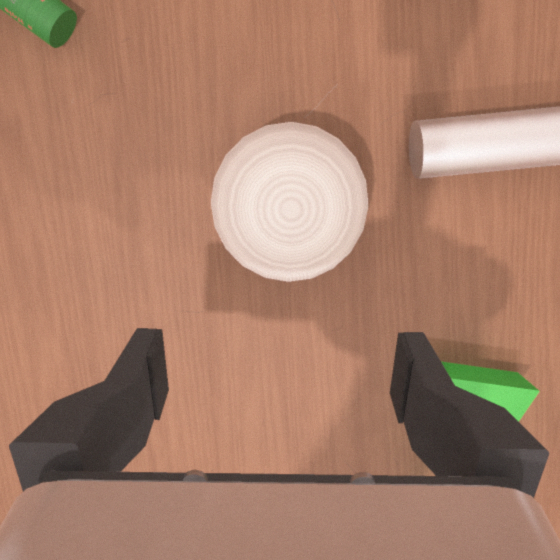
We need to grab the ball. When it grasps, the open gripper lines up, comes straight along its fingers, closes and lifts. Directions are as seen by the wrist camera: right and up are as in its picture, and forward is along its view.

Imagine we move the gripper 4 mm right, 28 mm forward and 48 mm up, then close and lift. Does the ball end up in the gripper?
Yes

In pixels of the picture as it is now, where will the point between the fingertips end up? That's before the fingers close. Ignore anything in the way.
(290, 217)

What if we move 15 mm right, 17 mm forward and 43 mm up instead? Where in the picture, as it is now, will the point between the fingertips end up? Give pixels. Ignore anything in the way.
(324, 228)

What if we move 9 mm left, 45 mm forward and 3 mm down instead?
(257, 349)

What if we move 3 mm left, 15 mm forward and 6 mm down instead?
(269, 373)

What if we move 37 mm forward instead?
(280, 345)

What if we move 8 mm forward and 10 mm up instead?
(279, 326)

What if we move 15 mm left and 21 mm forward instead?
(237, 352)

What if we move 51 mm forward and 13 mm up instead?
(279, 308)
